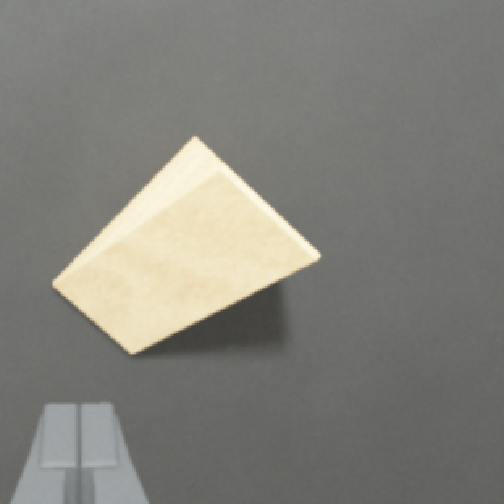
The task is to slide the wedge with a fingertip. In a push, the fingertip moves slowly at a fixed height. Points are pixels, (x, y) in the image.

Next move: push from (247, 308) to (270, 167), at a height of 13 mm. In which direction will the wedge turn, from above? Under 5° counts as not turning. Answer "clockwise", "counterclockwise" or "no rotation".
counterclockwise
